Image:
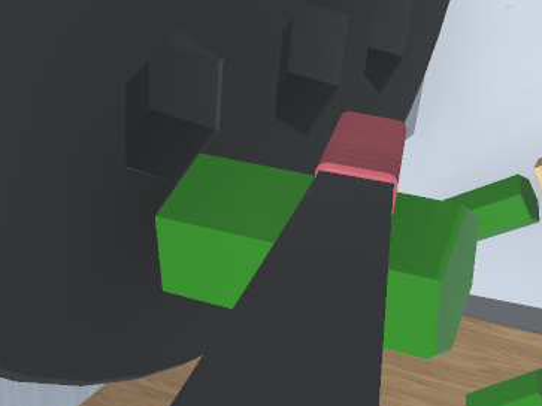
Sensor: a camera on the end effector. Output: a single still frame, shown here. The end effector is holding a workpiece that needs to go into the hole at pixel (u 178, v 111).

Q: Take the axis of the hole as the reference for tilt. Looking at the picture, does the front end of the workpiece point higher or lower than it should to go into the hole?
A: lower
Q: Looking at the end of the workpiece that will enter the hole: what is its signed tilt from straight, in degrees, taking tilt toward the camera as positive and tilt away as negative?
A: -3.6°
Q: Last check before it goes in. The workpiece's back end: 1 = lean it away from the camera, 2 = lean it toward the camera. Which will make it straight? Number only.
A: 1
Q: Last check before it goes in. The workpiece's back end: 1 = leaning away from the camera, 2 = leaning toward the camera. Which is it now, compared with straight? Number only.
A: 2
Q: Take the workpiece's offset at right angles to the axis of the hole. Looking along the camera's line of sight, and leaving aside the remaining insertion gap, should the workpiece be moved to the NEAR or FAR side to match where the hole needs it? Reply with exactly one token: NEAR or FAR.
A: NEAR
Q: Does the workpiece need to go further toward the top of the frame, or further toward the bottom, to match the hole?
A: Further toward the top
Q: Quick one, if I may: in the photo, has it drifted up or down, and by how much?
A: Down, 18 mm
